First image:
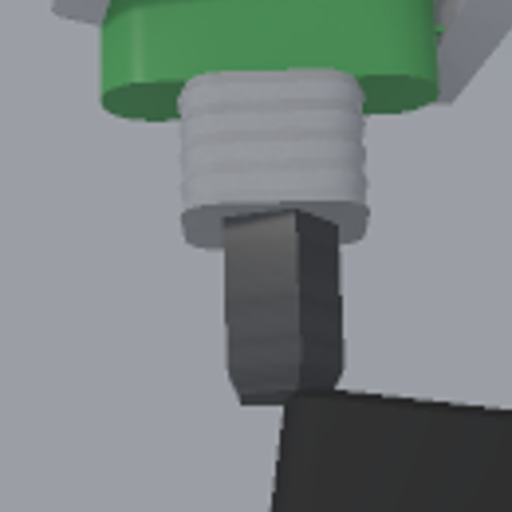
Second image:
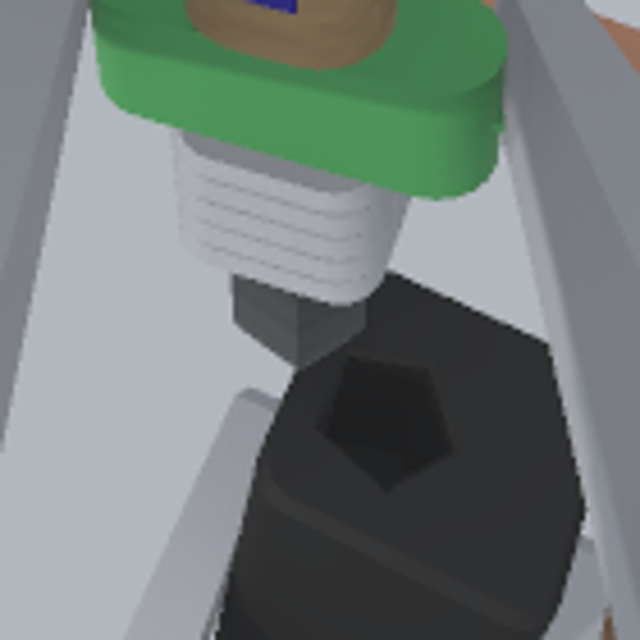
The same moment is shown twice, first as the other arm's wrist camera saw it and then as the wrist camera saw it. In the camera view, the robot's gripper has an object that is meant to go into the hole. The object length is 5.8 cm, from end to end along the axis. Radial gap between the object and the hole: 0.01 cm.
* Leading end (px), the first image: x=281, y=398
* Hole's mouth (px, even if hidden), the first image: x=387, y=413
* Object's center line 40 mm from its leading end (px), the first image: x=268, y=35
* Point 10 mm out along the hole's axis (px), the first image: x=398, y=315
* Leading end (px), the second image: x=300, y=323
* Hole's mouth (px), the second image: x=387, y=414
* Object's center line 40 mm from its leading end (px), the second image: x=291, y=48
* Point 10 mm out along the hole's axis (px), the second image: x=404, y=362
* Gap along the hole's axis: 0.9 mm
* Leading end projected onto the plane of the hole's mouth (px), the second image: x=298, y=327
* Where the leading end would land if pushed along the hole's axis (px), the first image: x=280, y=407
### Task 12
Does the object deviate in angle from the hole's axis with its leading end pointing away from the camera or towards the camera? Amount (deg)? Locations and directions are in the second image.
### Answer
Towards, 2°
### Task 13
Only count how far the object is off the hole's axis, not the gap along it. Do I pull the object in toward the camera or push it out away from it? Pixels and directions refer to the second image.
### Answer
Pull it in toward the camera, 5.3 mm.
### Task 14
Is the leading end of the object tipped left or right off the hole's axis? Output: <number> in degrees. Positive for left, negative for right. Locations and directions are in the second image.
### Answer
-9
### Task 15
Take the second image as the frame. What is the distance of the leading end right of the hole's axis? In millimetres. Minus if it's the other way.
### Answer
-10.5
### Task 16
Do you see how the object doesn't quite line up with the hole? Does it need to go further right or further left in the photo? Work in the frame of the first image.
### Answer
It needs to go further right.
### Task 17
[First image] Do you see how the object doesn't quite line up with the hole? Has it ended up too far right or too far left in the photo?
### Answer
It's ended up too far left.
